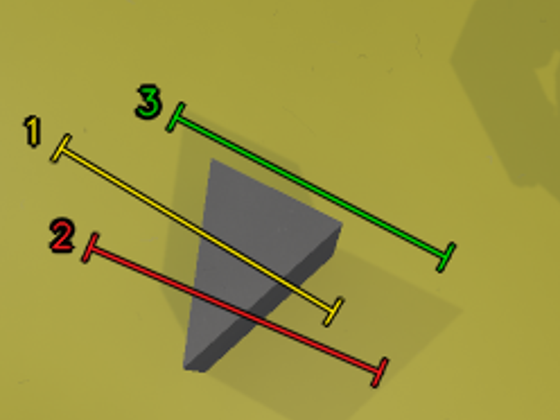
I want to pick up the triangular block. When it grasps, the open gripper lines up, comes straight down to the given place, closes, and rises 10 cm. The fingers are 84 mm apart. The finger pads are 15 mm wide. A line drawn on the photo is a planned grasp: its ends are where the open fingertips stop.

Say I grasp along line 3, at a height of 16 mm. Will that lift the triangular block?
No
